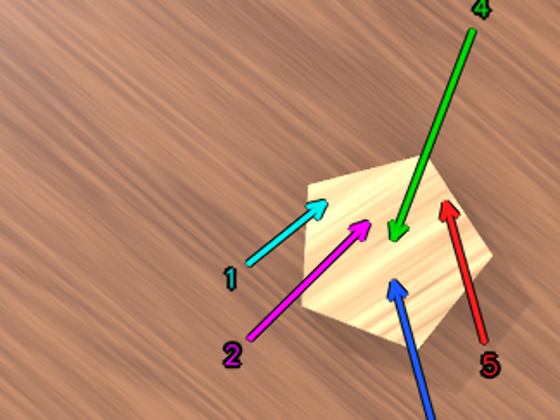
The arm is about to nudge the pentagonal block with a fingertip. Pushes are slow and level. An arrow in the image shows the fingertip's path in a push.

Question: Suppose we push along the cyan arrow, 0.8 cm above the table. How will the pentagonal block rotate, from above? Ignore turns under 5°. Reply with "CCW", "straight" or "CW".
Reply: CW
